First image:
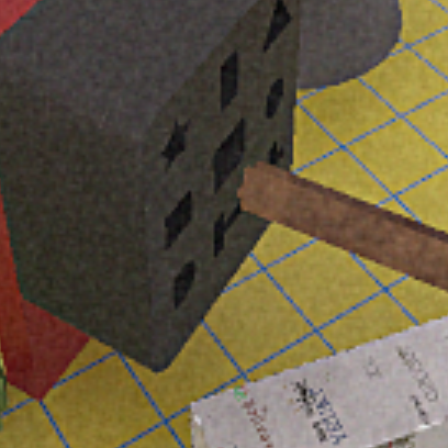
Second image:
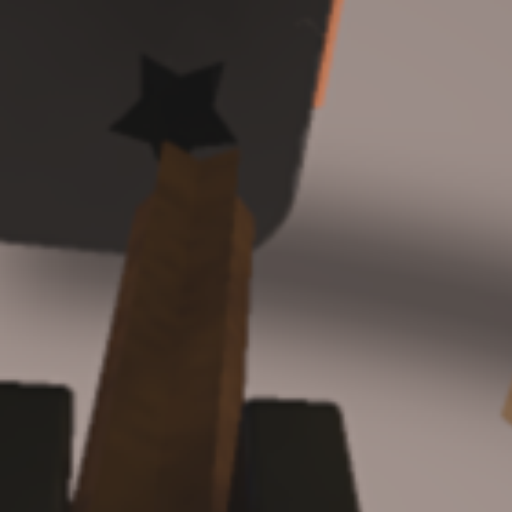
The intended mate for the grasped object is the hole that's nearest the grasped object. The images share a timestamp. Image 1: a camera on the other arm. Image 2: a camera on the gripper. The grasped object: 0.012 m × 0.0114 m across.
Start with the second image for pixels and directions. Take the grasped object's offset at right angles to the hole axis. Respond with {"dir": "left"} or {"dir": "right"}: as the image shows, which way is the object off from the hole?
{"dir": "right"}

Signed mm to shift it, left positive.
2.1 mm

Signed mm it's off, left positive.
-2.1 mm

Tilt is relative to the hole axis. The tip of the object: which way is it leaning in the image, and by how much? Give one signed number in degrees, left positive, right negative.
-4°
